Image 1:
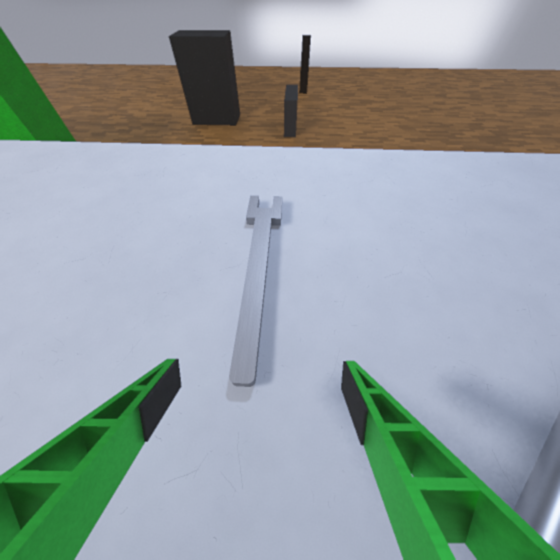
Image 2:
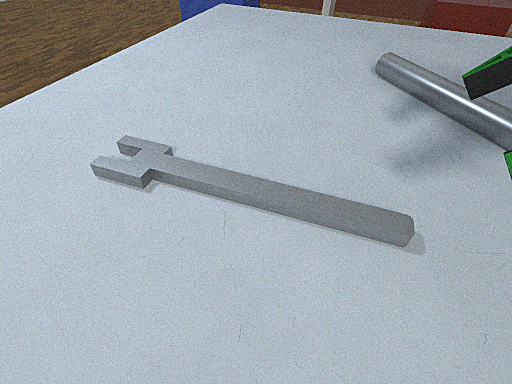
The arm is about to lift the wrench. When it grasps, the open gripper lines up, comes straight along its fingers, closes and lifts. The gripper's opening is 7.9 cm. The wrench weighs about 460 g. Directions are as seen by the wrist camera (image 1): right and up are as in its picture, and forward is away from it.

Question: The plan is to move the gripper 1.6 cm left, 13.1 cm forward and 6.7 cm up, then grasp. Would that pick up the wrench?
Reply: Yes

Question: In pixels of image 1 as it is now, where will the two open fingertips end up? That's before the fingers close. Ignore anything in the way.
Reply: (218, 259) and (293, 259)
